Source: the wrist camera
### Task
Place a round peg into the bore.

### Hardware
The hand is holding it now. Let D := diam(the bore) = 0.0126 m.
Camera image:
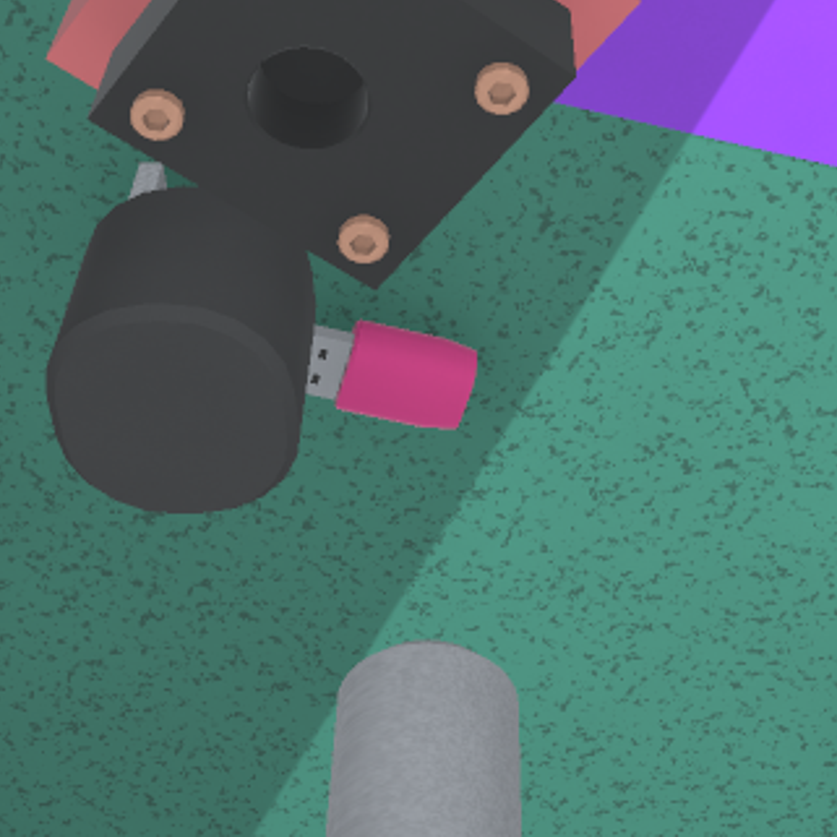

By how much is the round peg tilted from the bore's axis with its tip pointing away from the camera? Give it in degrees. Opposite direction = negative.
0.0
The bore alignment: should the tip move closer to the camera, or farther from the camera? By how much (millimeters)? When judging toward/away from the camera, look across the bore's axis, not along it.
Farther, 2.0 mm
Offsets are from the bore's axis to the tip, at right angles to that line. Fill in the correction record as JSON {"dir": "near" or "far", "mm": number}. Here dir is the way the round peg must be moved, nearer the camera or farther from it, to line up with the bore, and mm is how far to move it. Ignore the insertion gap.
{"dir": "far", "mm": 2.0}
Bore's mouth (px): (307, 101)
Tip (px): (428, 684)
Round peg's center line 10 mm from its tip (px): (424, 822)
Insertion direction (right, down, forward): [0.02, -0.51, 0.86]
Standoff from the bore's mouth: 72.5 mm
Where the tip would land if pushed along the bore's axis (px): (448, 98)
